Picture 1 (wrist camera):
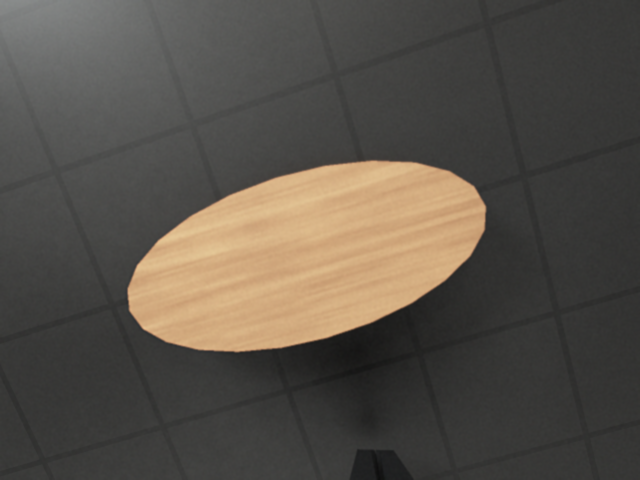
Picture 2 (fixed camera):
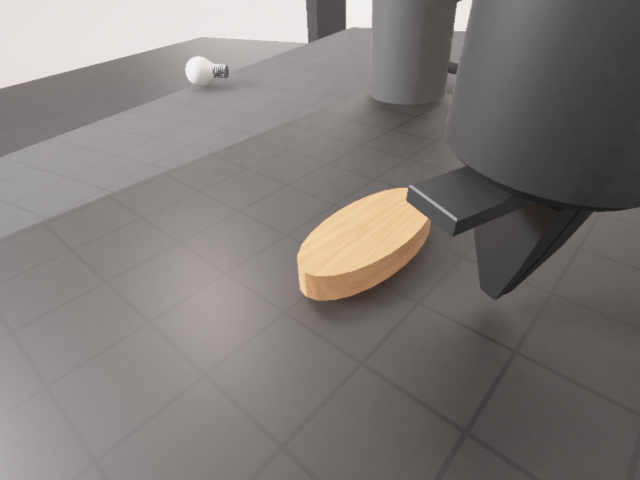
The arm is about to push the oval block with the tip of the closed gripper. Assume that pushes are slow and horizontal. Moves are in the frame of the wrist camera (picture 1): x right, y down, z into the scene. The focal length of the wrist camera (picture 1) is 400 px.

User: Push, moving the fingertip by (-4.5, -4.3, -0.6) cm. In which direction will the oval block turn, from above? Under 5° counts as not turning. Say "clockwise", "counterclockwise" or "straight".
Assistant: clockwise
